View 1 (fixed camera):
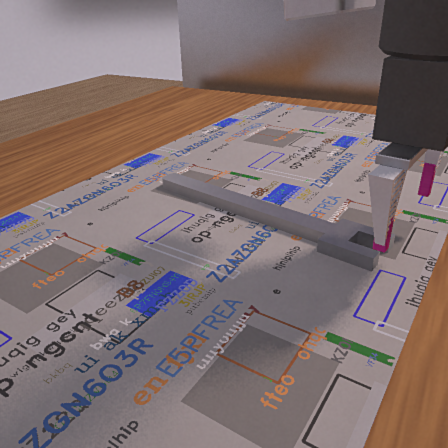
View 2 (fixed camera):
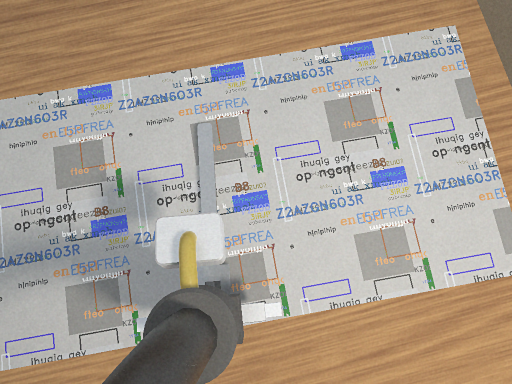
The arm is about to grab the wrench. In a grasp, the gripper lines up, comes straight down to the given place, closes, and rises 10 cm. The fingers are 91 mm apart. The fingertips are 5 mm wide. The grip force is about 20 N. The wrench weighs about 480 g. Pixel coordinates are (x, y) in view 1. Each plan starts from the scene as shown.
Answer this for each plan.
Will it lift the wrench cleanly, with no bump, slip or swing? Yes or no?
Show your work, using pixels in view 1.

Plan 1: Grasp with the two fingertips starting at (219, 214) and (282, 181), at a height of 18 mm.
Way in: clear.
Between the pads: nothing. They close 6 mm short of it.
Answer: No

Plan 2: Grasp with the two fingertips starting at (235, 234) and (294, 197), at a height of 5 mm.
Way in: clear.
The fingers overlap it by 7 mm from their tips.
Width at the pads: 19 mm
Once gripped, the pads press on it head-on.
Weight: about 480 g
Center of mass: (267, 213), 1 mm horizontally from the middle of where it's gripped
The pads can hold that.
Answer: Yes

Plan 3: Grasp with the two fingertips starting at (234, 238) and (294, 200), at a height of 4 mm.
Way in: clear.
The fingers overlap it by 8 mm from their tips.
Width at the pads: 19 mm
Once gripped, the pads press on it head-on.
Weight: about 480 g
Center of mass: (267, 213), 3 mm horizontally from the middle of where it's gripped
The pads can hold that.
Answer: Yes
